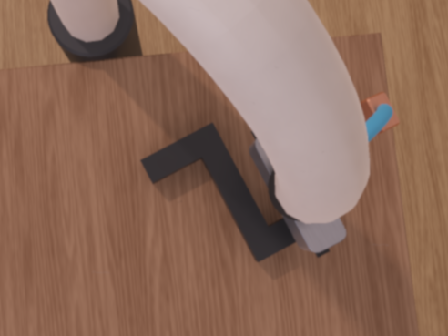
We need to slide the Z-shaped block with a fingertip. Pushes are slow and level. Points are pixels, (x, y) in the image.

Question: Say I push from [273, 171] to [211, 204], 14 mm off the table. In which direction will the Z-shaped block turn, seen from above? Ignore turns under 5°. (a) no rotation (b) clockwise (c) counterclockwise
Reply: a
